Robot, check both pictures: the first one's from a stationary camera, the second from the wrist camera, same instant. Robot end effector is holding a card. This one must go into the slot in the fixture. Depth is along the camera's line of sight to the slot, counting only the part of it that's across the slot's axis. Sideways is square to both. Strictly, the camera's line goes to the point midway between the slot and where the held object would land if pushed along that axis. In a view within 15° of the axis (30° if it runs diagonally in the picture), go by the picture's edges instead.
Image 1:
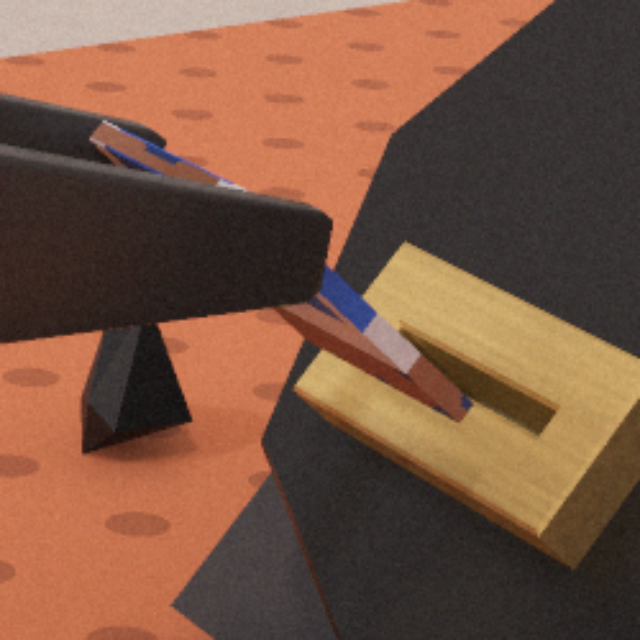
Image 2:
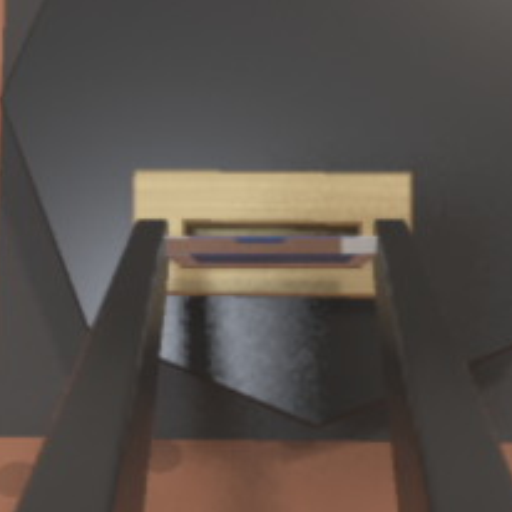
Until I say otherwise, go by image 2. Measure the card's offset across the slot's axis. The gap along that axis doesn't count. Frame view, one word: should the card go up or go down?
up
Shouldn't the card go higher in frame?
Yes
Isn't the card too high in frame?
No
